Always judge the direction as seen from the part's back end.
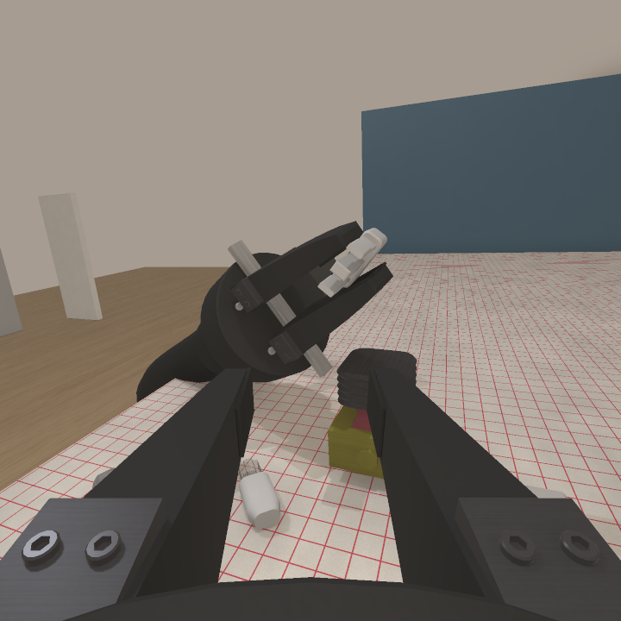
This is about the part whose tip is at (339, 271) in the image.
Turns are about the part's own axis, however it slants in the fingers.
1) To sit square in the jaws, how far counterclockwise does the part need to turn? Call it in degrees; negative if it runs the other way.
17.8
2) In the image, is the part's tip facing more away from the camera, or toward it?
toward
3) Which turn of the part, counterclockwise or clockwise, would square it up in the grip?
counterclockwise
